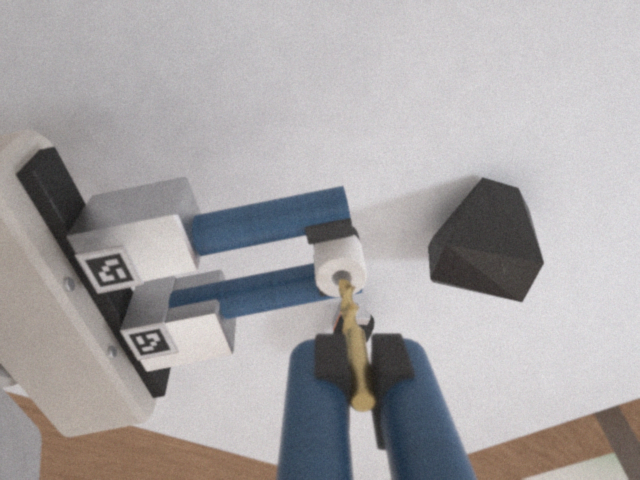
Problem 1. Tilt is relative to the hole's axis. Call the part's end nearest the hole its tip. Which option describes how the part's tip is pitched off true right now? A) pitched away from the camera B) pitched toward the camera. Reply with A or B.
A
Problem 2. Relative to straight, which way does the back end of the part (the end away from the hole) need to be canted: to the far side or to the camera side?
Far side
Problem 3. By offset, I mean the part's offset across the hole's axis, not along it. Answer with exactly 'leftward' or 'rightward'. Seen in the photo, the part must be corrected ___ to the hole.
leftward
